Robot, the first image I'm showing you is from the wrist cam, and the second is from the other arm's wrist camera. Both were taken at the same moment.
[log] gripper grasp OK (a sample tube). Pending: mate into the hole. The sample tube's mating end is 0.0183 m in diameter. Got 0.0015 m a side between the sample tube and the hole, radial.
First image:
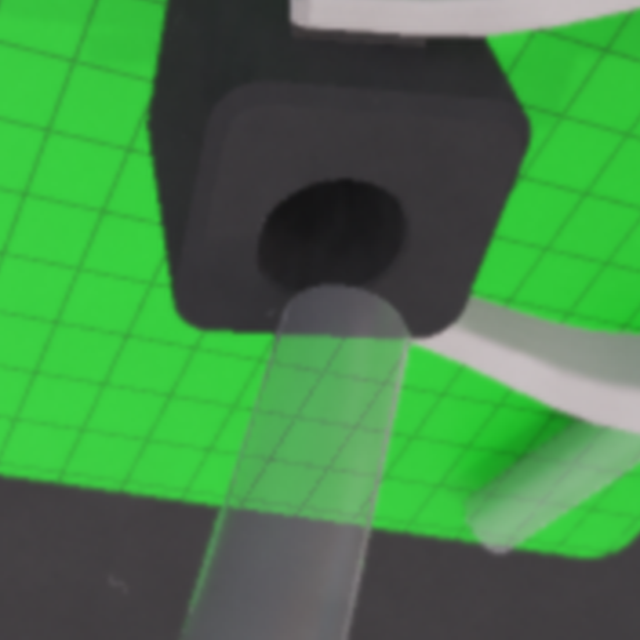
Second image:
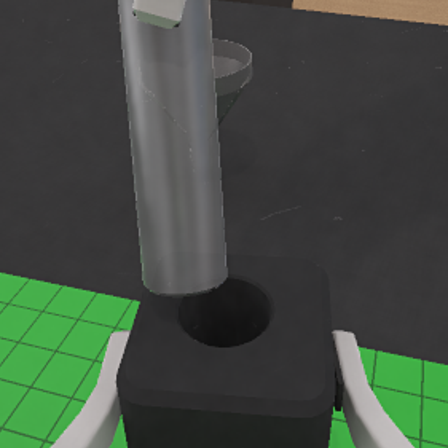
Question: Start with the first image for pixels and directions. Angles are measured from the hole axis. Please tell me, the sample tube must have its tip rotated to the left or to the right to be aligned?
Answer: To the left.
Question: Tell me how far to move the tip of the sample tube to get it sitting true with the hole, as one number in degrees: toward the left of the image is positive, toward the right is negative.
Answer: 21°
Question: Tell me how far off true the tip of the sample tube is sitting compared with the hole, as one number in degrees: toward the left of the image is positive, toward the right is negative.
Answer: -21°
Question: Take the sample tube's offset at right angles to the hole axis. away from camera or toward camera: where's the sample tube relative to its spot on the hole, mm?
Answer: away from camera, 8.2 mm
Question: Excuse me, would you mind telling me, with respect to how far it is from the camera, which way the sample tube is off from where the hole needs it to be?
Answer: Too far from the camera
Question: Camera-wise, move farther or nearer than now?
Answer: Nearer
